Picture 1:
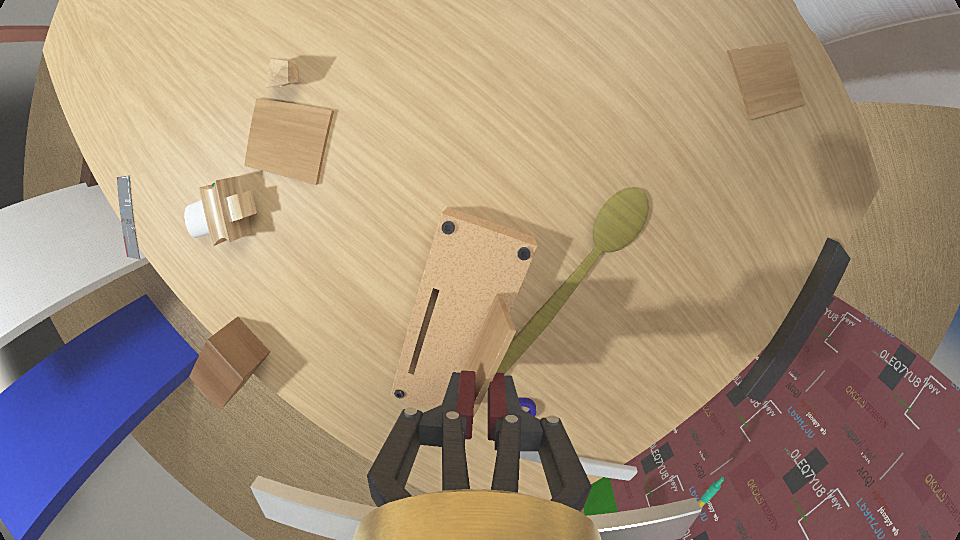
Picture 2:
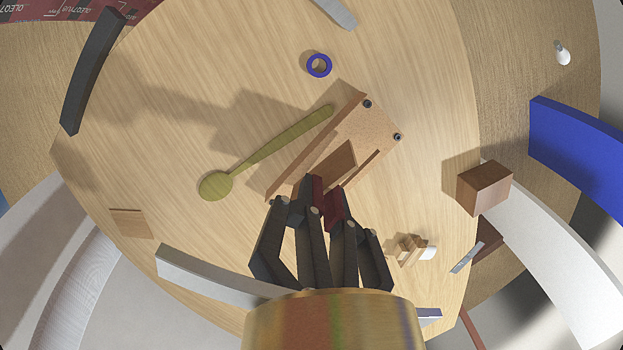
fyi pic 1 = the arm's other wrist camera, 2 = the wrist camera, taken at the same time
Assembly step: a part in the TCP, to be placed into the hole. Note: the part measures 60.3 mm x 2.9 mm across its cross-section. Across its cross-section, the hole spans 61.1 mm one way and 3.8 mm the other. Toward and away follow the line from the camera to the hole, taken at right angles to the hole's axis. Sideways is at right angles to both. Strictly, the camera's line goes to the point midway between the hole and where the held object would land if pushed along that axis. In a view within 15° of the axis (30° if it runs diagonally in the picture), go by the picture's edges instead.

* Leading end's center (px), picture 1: (477, 342)
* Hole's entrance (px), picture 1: (422, 334)
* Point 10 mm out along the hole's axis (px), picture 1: (418, 344)
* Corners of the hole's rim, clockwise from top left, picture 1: (433, 287), (439, 290), (413, 374), (407, 372)
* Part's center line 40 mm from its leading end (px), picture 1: (483, 382)
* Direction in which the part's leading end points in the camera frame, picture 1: [-0.07, -0.26, 0.96]
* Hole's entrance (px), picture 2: (353, 175)
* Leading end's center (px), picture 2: (320, 164)
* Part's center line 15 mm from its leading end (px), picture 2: (320, 173)
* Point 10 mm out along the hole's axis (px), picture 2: (356, 180)
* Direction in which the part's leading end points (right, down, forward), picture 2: [0.06, -0.48, 0.87]
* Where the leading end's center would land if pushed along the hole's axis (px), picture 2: (320, 162)
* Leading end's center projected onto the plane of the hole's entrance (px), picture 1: (478, 338)
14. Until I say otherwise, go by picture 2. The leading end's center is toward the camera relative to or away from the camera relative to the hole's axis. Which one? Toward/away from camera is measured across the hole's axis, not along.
Toward
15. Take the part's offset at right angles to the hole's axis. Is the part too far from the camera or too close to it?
Too close to the camera, by 24.5 mm.
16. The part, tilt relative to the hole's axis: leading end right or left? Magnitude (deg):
Right, 9 deg
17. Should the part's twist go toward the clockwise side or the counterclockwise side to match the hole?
counterclockwise
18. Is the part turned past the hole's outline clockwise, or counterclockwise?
clockwise
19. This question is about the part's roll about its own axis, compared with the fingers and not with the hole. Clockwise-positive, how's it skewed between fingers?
+18°
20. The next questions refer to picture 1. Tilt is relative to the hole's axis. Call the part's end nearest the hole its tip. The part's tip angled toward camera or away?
away
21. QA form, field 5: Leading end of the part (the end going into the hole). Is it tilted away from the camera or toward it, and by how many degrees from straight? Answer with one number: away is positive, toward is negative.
7°
